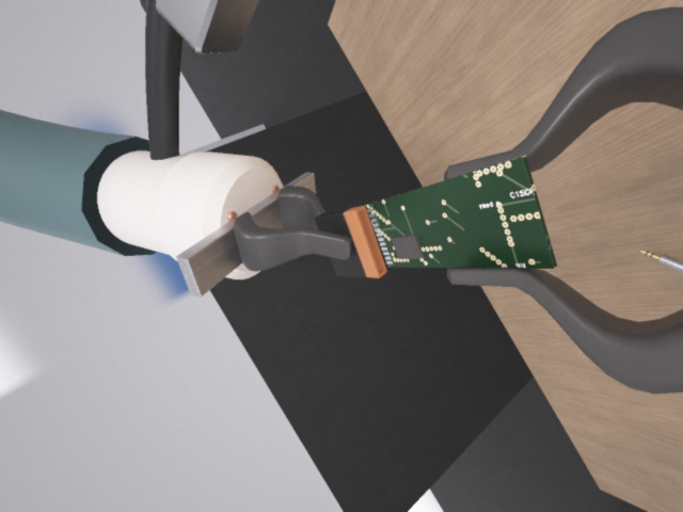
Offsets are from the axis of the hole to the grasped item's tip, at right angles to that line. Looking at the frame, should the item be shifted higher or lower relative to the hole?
Lower
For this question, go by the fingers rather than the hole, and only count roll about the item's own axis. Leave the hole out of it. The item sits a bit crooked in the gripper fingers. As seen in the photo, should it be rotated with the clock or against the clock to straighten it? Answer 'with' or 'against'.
with
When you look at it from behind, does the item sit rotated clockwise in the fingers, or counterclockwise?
counterclockwise
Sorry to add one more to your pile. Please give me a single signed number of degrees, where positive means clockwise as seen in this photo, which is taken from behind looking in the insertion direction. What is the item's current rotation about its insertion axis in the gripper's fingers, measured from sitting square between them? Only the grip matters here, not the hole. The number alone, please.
-23
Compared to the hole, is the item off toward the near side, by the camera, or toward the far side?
Toward the near side, 3.0 mm.
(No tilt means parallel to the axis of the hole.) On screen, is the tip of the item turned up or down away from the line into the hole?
down
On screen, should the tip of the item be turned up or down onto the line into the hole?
up
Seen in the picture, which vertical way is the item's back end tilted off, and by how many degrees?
Up, 2°
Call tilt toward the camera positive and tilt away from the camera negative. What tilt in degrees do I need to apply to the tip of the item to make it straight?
+14°
